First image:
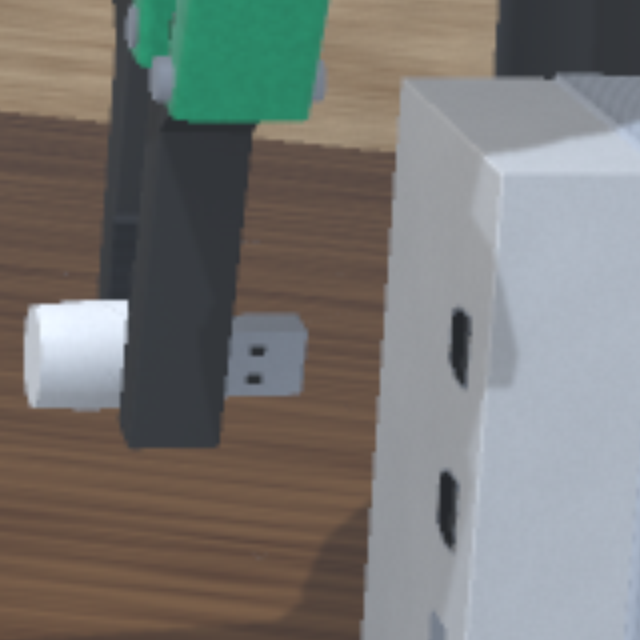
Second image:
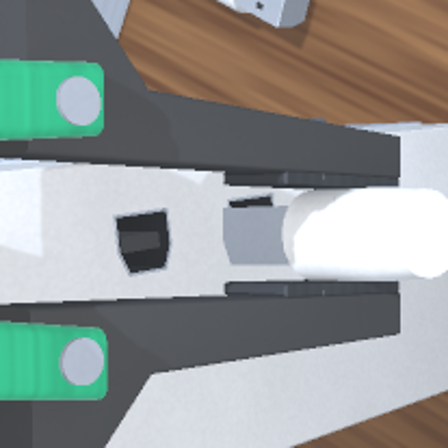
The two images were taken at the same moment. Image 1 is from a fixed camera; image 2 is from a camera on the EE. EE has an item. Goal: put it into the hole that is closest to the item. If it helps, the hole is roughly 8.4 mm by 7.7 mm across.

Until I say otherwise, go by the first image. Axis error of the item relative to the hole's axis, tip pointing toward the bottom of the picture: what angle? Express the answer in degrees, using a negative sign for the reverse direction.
-1

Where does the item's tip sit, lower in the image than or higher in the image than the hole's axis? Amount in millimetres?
0 mm

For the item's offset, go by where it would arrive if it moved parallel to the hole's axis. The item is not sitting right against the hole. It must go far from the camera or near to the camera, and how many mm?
Far from the camera, by 1 mm.

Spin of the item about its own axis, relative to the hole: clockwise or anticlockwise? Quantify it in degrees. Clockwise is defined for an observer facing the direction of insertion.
8° clockwise
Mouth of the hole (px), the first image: x=460, y=345
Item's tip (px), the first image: x=297, y=349
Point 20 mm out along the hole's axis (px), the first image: x=291, y=347
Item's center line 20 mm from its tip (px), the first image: x=123, y=354
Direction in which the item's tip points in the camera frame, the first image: [0.92, 0.00, 0.39]
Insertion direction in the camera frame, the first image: [0.93, 0.01, 0.37]
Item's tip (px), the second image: x=245, y=237
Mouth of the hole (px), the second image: x=144, y=242
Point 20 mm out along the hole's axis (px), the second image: x=250, y=244
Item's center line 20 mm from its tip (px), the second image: x=363, y=234
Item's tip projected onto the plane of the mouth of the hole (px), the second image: x=143, y=235
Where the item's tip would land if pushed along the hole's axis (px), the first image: x=462, y=346
